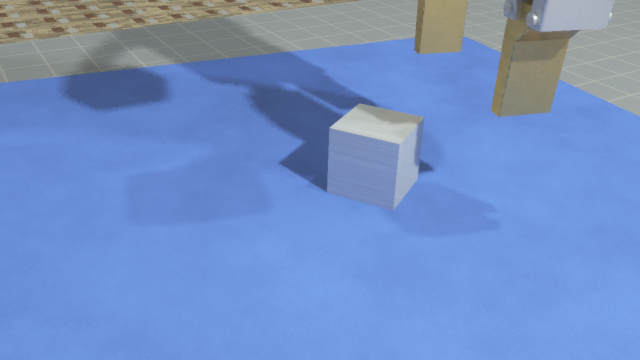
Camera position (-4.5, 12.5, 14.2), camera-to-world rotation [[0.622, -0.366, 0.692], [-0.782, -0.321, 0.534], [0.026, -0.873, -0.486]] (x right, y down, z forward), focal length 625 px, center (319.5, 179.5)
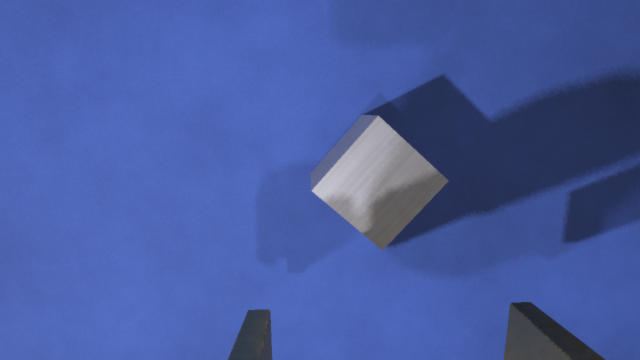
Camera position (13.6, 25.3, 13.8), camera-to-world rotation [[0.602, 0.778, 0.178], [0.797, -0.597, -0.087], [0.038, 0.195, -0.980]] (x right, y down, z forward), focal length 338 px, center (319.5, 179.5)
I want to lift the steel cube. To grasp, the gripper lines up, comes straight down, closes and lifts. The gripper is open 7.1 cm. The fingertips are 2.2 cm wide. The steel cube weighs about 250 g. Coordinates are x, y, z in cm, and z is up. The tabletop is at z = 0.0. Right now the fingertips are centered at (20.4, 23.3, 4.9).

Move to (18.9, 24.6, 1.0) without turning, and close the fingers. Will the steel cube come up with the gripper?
No.

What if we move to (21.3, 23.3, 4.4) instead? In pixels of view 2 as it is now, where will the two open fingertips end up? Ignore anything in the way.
(291, 352) and (511, 345)

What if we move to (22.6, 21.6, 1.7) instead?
(280, 349) and (452, 343)

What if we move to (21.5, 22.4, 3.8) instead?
(275, 359) and (483, 352)
